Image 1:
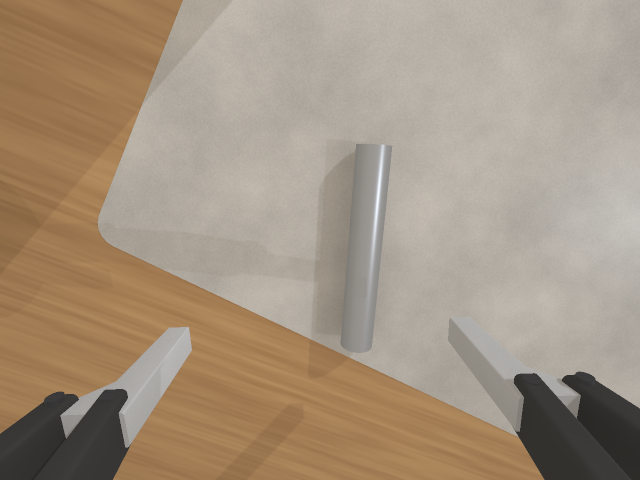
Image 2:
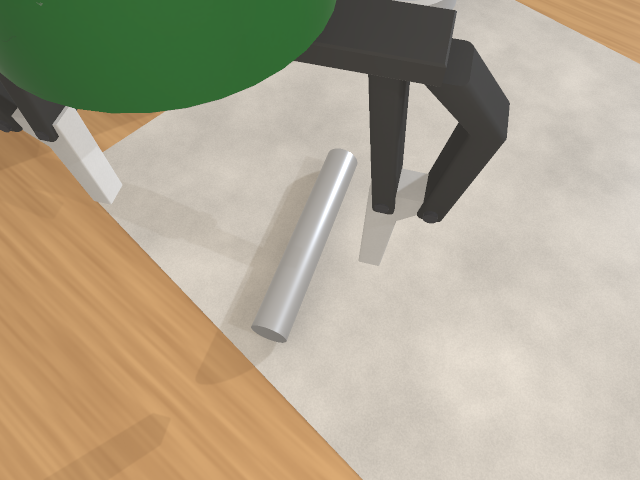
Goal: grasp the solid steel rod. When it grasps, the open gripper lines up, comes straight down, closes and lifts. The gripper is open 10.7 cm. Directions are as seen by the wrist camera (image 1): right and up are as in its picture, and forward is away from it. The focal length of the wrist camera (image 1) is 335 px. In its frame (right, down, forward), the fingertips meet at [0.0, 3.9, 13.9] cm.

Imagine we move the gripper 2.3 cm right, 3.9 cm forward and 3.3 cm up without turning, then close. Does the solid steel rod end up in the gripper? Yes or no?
Yes

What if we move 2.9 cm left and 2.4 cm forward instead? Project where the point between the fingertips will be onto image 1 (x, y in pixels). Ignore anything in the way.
[260, 320]

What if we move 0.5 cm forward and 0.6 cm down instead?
[320, 344]

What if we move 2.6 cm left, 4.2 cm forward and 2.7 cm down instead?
[271, 363]

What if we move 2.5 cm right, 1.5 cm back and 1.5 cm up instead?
[388, 304]

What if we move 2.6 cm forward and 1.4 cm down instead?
[320, 348]

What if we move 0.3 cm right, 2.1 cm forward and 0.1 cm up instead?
[325, 320]

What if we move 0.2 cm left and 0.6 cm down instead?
[315, 348]
